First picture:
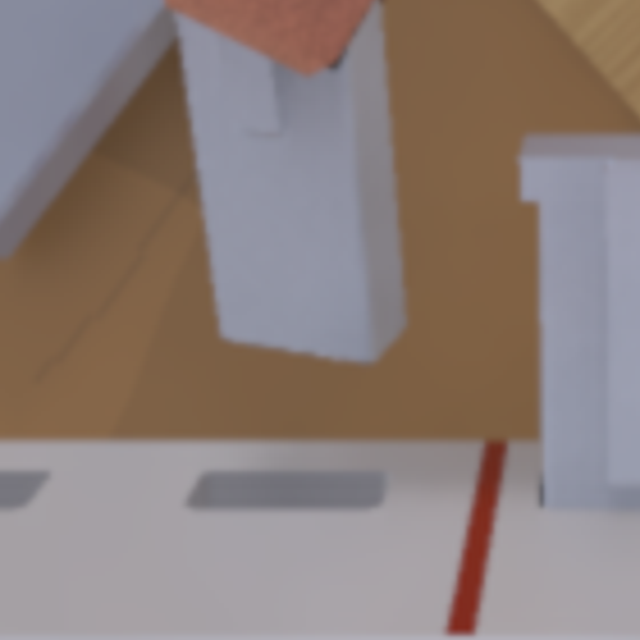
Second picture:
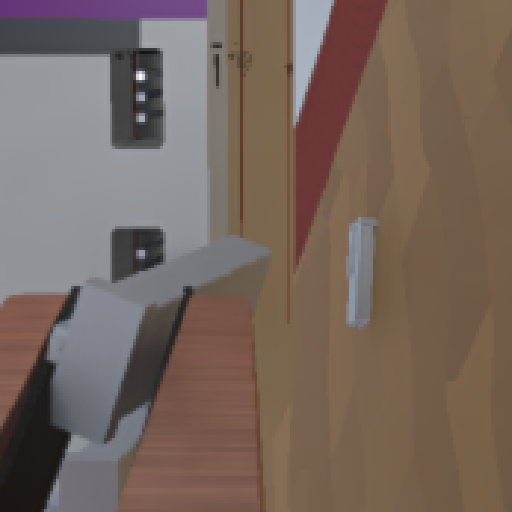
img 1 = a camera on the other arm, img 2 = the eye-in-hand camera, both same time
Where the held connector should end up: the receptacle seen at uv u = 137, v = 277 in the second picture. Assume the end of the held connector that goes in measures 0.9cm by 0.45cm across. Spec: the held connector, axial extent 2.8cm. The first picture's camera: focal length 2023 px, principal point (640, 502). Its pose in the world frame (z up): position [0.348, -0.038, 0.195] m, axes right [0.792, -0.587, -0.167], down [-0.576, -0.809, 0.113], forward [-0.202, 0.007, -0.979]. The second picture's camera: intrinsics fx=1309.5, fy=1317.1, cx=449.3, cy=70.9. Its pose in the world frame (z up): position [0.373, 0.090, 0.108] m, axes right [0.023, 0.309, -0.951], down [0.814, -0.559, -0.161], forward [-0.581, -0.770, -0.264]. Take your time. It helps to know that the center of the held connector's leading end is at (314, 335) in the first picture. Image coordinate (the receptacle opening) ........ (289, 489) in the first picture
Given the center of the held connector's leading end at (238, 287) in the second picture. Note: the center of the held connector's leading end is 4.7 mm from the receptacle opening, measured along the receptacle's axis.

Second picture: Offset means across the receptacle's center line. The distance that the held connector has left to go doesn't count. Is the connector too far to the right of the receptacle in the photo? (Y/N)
Y
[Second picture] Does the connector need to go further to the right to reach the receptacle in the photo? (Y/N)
N
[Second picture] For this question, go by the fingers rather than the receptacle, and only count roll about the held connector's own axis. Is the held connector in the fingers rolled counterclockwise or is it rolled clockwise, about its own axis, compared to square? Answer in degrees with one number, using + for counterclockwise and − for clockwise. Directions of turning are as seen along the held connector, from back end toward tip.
-18.5
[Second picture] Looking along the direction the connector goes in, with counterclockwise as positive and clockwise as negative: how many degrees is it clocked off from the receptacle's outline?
-18.5°
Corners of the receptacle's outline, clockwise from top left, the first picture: (202, 470), (392, 470), (380, 508), (181, 508)
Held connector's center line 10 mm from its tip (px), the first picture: (295, 160)
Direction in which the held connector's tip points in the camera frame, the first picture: [0.01, 0.83, 0.55]
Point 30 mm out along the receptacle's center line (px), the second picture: (37, 358)
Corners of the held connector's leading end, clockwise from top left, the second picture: (231, 233), (275, 250), (245, 342), (202, 324)
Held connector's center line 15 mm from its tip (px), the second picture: (170, 323)
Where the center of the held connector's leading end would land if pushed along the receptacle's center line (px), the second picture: (246, 278)
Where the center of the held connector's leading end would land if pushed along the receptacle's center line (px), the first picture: (319, 418)
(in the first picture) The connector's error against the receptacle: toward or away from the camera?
Away
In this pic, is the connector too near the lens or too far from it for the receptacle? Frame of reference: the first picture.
Too far
